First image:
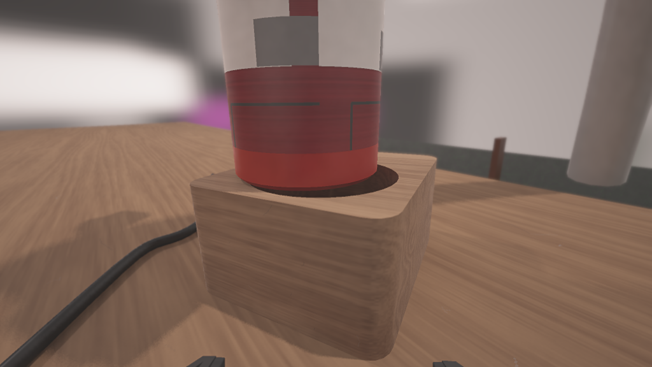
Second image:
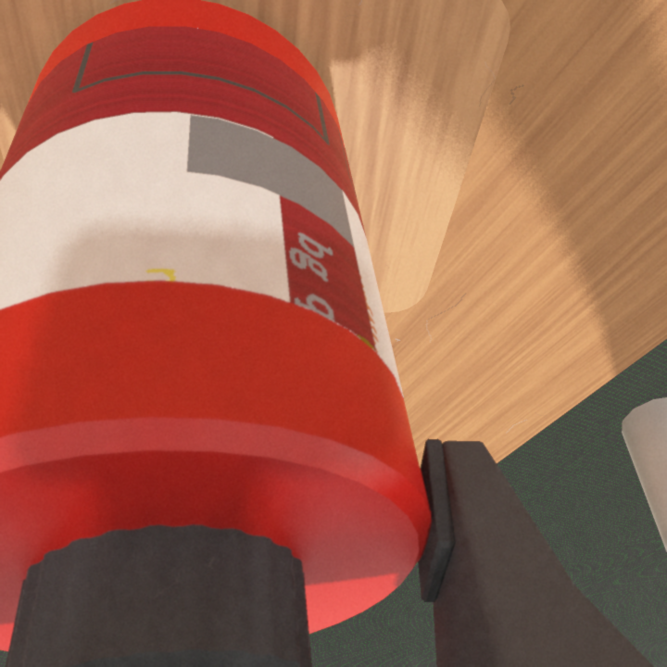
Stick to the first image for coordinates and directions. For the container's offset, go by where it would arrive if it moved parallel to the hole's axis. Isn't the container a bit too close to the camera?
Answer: No
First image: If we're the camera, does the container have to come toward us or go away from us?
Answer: toward us
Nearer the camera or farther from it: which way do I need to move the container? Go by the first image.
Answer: Nearer the camera.
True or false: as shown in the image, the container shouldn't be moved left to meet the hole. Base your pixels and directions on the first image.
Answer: True
